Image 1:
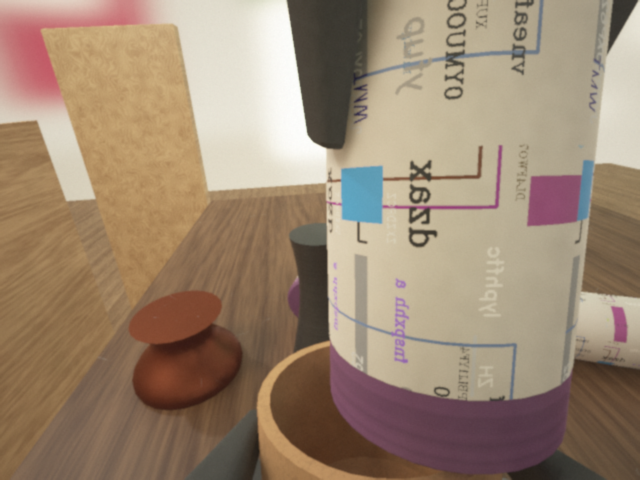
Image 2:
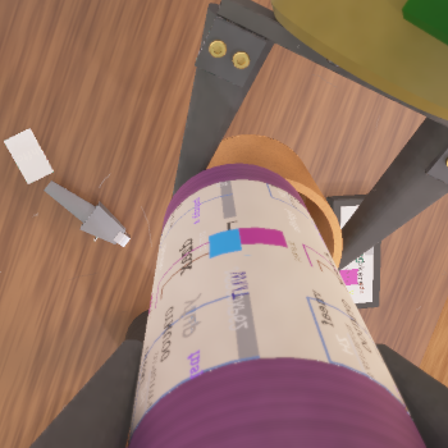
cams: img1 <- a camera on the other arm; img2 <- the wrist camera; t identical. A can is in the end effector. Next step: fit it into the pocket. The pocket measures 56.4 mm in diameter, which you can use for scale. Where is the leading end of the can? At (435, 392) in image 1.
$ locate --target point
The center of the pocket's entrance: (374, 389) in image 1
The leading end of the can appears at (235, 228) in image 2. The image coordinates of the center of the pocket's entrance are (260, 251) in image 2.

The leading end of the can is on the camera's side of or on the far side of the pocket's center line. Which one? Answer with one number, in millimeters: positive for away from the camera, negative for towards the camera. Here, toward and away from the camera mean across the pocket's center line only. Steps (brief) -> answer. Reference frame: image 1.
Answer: Image 1: leading end at (435, 392), pocket at (374, 389)
Image 2: leading end at (235, 228), pocket at (260, 251)
Let g be the gap along the axis, d the offset away from image 1's camera, and s the offset to the right in image 1
s ≈ 15.4 mm
In image 1 it looks 0.4 mm out along the axis: 0.84 g + 0.55 d - 0.05 s = 0.4
In image 2 it looks -6.8 mm across the axis (right is positive): -0.8 d - 0.6 s = -6.8
Solving: g = 3.4 mm, d = -3.1 mm
=> -3.1
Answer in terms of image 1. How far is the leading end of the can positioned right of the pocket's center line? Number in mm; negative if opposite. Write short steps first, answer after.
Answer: Leading end at (435, 392), pocket at (374, 389)
Gap along the axis ≈ 3.4 mm
Pushed straight in, it lands at (435, 404)
Its miss has a component of 61.3 px right
Scale that way ≈ 3.98 px/mm
Offset = 61.3 / 3.98 = 15.4 mm
=> 15.4
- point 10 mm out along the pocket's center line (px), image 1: (374, 355)
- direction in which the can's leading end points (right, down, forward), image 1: [0.02, 0.99, 0.17]
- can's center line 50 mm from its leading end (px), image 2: (250, 328)
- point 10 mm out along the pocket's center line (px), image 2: (263, 267)
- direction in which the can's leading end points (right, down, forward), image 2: [-0.01, -0.32, 0.95]
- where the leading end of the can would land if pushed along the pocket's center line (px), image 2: (234, 223)
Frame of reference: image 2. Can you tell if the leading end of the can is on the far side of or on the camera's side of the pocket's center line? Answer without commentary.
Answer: camera's side
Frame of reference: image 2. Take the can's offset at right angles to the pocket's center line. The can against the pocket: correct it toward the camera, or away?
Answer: away
